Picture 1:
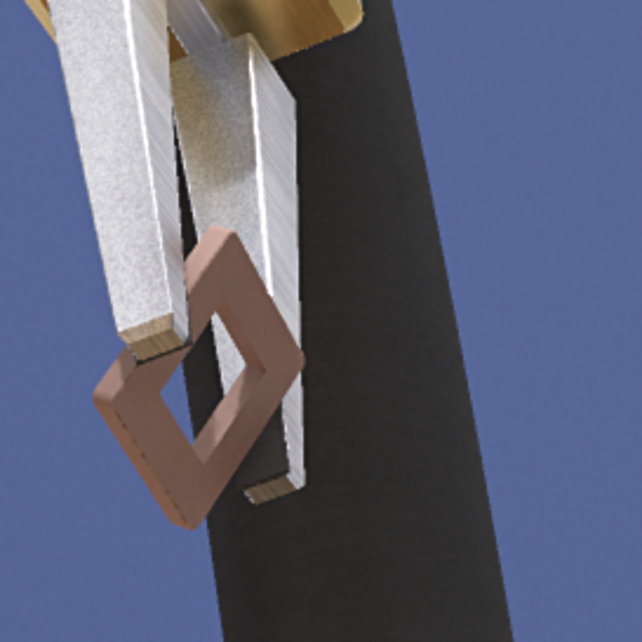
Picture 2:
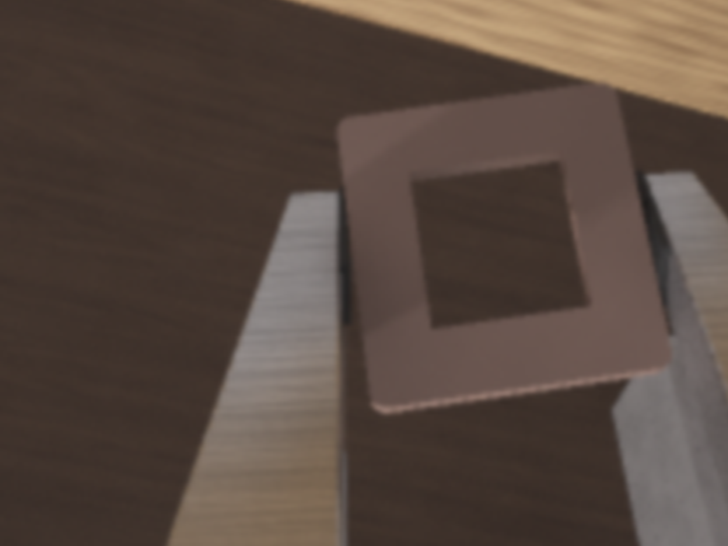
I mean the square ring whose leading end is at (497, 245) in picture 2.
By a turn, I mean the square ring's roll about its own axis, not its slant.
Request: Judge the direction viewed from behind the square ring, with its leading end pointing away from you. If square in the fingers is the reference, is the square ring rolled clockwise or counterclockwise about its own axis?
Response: Counterclockwise
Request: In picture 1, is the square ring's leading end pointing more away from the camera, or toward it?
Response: Toward
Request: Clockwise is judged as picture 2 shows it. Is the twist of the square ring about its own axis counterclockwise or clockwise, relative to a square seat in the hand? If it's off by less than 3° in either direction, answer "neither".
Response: Counterclockwise
